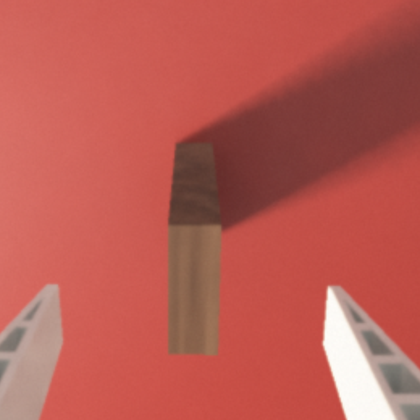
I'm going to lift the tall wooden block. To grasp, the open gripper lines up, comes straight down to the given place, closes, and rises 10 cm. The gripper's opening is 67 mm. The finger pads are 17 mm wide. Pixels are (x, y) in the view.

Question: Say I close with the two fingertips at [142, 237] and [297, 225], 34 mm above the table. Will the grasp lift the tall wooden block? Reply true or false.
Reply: true
